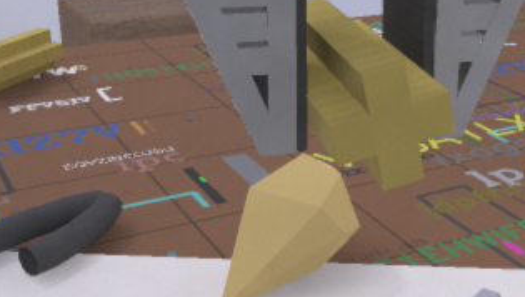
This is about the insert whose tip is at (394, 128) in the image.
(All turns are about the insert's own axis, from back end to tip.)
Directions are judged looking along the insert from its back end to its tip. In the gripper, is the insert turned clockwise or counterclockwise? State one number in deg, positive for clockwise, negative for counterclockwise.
11.7
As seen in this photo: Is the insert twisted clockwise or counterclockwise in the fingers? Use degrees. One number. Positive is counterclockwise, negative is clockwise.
11.7
